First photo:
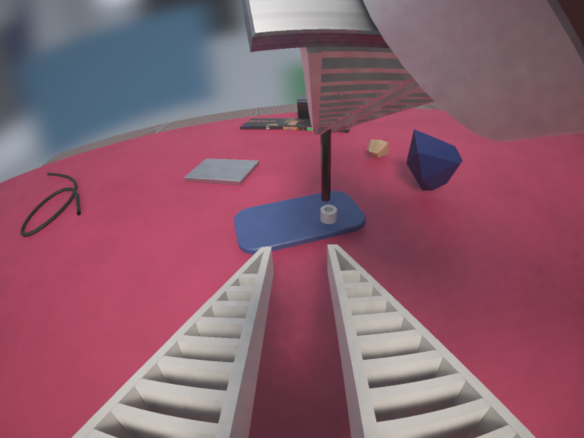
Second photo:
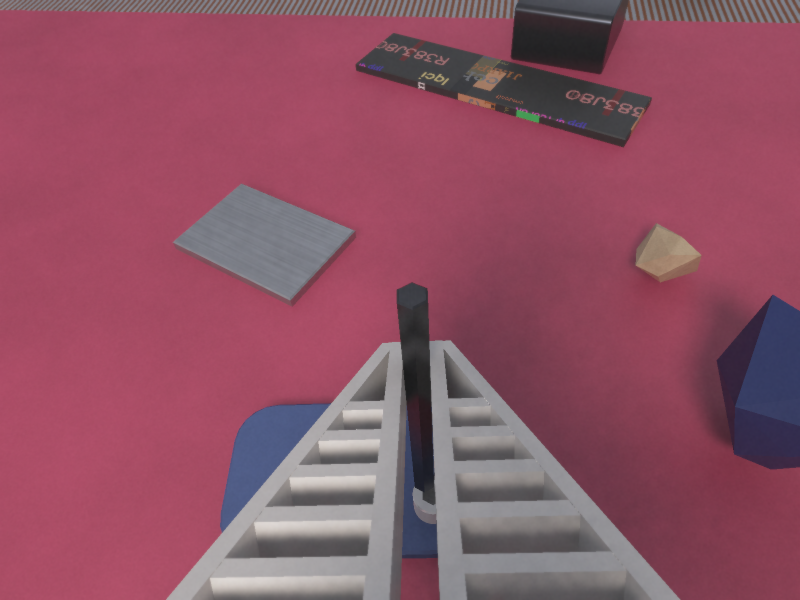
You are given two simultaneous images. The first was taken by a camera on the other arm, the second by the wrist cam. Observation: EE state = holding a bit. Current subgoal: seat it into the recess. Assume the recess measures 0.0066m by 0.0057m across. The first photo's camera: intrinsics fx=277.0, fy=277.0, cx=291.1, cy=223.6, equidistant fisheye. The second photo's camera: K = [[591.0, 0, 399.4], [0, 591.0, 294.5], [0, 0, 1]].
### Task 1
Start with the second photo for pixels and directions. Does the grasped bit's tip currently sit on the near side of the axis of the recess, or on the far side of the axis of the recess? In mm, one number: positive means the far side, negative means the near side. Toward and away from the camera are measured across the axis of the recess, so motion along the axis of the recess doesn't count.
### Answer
0.2
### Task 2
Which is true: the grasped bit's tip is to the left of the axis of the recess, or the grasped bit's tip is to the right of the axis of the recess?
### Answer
left
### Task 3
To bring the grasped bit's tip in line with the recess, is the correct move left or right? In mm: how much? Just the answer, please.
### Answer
right, 2.1 mm
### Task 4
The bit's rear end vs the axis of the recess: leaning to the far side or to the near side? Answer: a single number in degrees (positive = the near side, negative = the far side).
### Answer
0
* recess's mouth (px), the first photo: (328, 209)
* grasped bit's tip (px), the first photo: (325, 199)
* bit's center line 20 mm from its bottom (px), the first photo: (325, 171)
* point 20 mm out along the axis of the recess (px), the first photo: (329, 182)
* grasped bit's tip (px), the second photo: (424, 482)
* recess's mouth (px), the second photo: (432, 493)
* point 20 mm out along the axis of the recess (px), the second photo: (431, 463)
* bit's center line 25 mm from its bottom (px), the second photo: (421, 441)
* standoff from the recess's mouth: 7.7 mm
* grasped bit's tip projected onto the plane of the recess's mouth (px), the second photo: (425, 493)
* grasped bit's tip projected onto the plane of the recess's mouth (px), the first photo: (325, 209)
